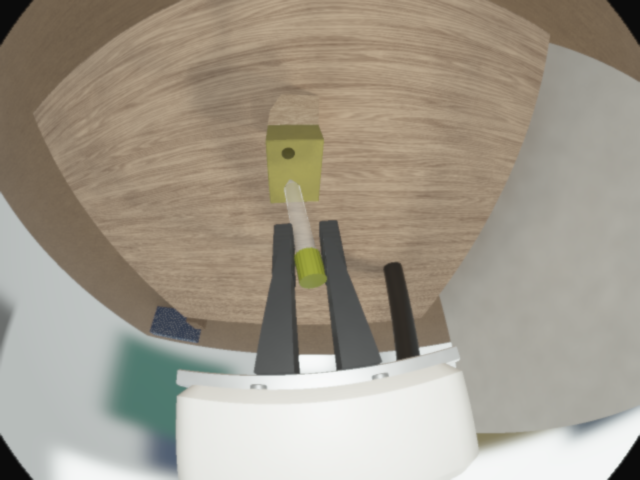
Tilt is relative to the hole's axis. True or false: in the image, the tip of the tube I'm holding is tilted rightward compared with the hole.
False
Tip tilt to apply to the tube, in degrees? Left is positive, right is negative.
-4.6°
